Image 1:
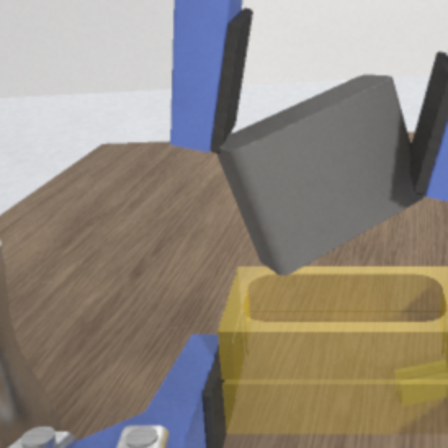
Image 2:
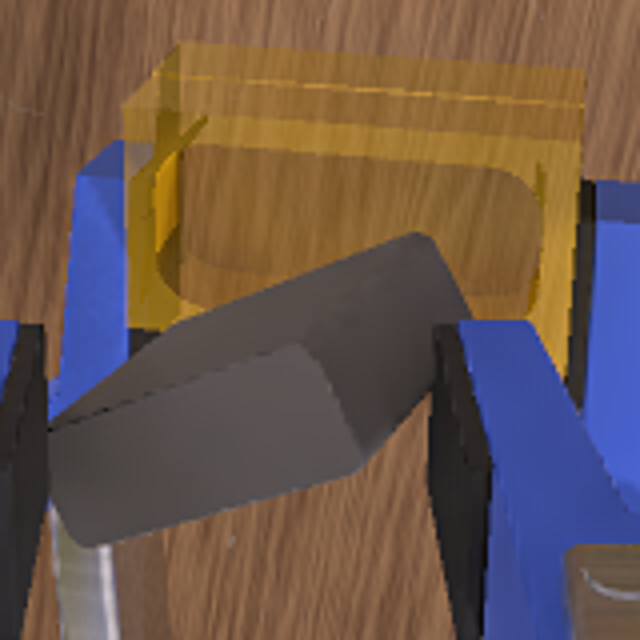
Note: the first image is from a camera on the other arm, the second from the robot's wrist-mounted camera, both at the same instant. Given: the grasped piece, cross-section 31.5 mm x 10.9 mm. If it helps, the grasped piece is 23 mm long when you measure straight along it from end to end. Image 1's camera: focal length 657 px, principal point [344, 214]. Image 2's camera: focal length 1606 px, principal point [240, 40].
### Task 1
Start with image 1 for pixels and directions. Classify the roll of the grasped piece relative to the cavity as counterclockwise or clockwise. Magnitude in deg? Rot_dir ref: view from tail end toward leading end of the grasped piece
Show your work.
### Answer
Across its leading end, its midline runs from [269, 269] to [412, 190]
Matched to the cavity, that would run from [262, 250] to [429, 204]
So it's rolled about 32° counterclockwise
=> Counterclockwise, 32°
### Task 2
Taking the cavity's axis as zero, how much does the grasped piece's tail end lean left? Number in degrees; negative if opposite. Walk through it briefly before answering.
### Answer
Leading end at [344, 228]
20 mm back along its center line: [309, 125]
If it were straight, that would be at [344, 119]
The difference has a component of 34.8 px left
At about 5.96 px/mm, that's 34.8 / 5.96 = 5.8 mm
Its tail end leans asin(5.8 / 20) = 17° that way, so its leading end points right
=> 17
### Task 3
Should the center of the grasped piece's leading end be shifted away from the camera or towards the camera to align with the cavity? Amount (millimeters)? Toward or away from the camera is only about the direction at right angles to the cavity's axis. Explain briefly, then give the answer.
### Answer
Image 1: leading end at [344, 228], cavity at [344, 296]
Image 2: leading end at [314, 332], cavity at [343, 239]
Let g be the gap along the axis, d the offset away from image 1's camera, and s the offset to the right in image 1
s ≈ -0.1 mm
In image 1 it looks 12.2 mm out along the axis: 0.86 g + 0.51 d = 12.2
In image 2 it looks 8.7 mm out along the axis: 0.43 g - 0.86 d - 0.28 s = 8.7
Solving: g = 15.6 mm, d = -2.3 mm
=> Away, 2.3 mm
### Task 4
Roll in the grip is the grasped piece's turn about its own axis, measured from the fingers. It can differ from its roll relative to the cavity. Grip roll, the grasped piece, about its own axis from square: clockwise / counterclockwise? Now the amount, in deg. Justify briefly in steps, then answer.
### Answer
Across its leading end, its midline runs from [269, 269] to [412, 190]
Square in the fingers, that would run from [262, 250] to [429, 204]
So it's rolled about 32° counterclockwise
=> Counterclockwise, 32°
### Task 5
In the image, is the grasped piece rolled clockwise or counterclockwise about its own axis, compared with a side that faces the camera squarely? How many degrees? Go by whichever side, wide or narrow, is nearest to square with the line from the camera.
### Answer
Counterclockwise, 24°
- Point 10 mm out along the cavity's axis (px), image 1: [344, 250]
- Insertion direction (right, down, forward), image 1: [0.00, 0.92, 0.40]
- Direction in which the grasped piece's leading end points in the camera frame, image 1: [0.29, 0.87, 0.40]
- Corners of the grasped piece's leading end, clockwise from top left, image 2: [162, 327], [428, 225], [486, 339], [214, 428]
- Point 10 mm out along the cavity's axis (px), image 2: [326, 282]
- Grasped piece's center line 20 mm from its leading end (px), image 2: [201, 437]
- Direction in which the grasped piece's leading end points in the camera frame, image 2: [0.49, -0.26, 0.83]
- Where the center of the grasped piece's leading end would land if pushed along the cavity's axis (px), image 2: [341, 261]
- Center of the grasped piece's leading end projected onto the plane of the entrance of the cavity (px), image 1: [344, 302]
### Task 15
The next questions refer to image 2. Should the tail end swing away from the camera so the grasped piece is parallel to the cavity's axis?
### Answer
No
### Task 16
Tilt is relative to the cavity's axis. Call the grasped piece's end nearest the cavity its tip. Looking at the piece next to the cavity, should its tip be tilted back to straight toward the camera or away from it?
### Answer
Its tip should be tilted back away from the camera.
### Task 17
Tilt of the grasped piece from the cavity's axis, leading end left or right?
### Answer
Right
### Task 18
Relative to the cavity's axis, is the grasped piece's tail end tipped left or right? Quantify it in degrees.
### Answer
Left, 16°
